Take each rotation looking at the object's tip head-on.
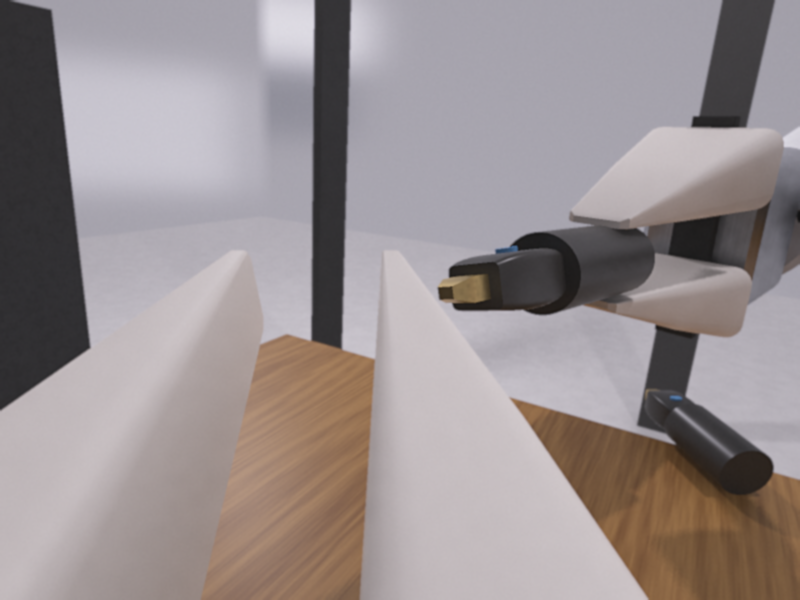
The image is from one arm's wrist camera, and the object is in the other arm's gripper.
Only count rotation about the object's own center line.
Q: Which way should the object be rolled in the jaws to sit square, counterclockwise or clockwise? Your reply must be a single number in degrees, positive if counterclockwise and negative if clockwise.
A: -16

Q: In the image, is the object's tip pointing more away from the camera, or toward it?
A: toward
